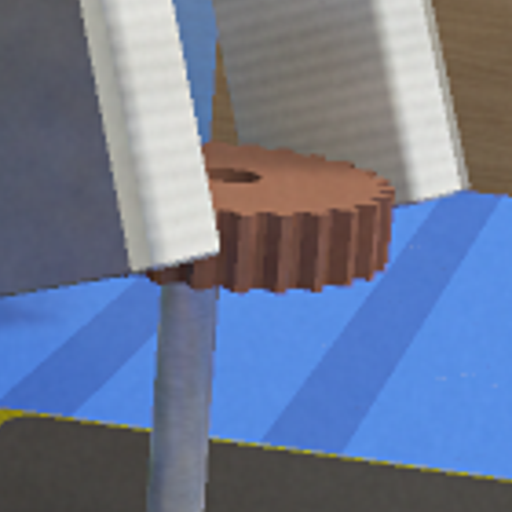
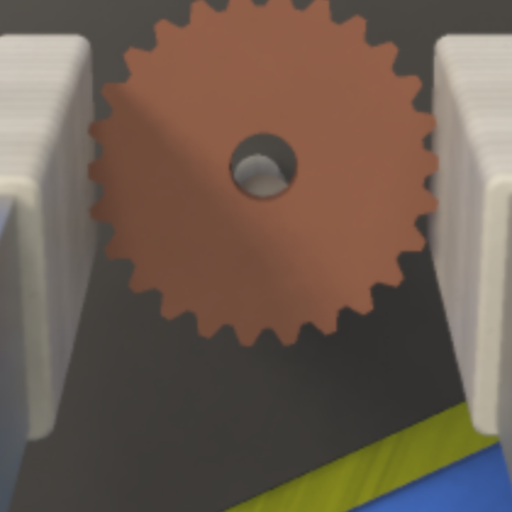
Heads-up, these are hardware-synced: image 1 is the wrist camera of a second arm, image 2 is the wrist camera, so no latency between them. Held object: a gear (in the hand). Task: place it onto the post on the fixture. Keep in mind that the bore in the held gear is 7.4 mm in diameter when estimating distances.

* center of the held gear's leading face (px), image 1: (223, 248)
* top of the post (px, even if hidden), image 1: (192, 244)
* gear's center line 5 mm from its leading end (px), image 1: (227, 206)
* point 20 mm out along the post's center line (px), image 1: (204, 76)
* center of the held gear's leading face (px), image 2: (263, 163)
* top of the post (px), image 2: (263, 204)
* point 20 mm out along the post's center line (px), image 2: (266, 219)
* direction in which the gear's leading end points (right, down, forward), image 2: [-0.03, 0.01, 1.00]
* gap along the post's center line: 0.5 mm
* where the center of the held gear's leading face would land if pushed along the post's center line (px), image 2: (263, 163)
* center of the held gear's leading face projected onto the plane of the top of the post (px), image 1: (223, 252)
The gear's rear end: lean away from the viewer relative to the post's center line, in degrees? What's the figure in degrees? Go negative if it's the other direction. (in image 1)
1
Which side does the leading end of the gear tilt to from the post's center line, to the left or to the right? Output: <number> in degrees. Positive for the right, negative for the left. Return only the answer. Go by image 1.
-1
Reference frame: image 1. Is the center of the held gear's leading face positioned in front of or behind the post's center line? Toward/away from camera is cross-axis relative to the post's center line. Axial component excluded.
in front
